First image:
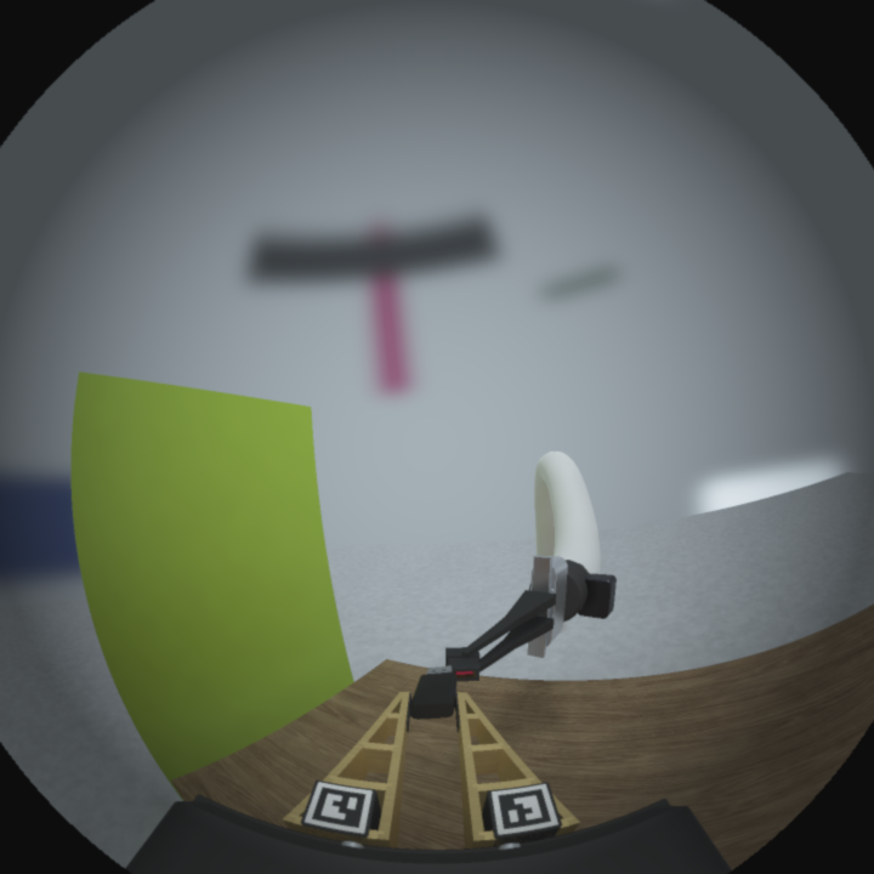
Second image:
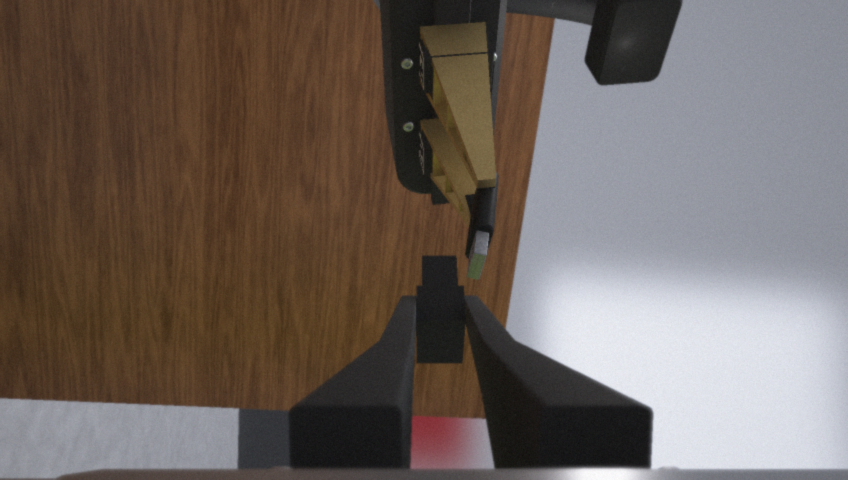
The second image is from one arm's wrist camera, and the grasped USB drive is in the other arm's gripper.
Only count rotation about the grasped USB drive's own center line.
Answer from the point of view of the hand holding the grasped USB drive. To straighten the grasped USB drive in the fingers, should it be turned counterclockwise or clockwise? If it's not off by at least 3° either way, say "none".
clockwise

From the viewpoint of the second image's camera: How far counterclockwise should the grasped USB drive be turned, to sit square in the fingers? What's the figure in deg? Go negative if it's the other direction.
9
